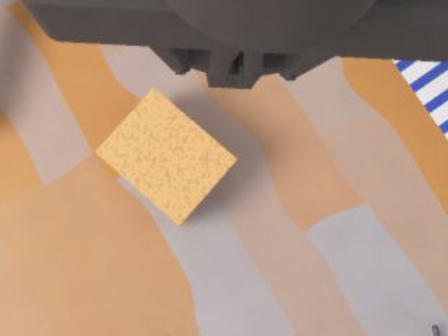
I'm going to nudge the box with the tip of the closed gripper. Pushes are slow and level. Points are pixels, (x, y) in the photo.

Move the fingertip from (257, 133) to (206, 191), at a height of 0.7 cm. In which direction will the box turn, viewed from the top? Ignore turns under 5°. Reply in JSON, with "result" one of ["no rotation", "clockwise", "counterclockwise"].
{"result": "clockwise"}
